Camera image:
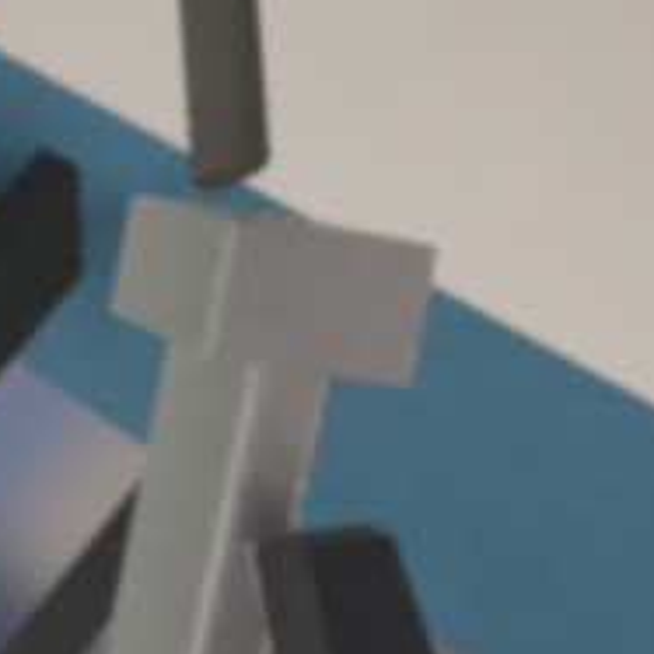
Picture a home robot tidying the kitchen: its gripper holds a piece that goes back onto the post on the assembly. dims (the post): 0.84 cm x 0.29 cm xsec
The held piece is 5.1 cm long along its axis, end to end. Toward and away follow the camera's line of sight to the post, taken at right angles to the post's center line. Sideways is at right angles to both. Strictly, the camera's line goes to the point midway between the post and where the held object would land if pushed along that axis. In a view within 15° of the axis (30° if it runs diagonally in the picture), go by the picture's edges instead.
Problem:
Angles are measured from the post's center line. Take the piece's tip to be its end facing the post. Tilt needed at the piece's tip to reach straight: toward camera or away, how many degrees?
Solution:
Away, 10.6°
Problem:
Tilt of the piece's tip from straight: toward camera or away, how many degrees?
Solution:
Toward, 10.6°
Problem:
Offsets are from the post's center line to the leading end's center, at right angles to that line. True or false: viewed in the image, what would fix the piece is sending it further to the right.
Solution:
False
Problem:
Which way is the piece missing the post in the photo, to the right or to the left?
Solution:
It's missing it to the right.
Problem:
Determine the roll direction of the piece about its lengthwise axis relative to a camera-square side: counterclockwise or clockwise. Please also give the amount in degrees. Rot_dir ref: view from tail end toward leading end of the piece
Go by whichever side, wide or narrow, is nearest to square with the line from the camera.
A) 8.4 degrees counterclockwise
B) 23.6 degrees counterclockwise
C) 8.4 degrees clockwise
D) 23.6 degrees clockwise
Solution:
D
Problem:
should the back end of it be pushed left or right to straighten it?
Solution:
right
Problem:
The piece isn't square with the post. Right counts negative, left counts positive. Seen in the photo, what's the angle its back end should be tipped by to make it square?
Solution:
-14.4°
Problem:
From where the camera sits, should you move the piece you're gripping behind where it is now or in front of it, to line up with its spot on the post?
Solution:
Behind
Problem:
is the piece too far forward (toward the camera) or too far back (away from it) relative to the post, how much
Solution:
too far forward, 4.2 mm
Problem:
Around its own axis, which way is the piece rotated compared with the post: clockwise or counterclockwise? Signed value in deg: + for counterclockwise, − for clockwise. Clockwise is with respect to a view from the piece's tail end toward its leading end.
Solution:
0.0
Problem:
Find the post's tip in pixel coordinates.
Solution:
(230, 182)
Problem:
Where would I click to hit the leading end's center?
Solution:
(271, 217)
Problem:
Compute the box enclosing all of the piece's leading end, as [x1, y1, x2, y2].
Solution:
[129, 193, 447, 246]
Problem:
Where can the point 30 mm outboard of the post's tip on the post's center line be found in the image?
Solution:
(263, 636)
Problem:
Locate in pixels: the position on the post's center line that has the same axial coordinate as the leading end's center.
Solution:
(233, 230)
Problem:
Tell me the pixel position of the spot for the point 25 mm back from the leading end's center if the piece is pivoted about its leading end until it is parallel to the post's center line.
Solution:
(302, 617)
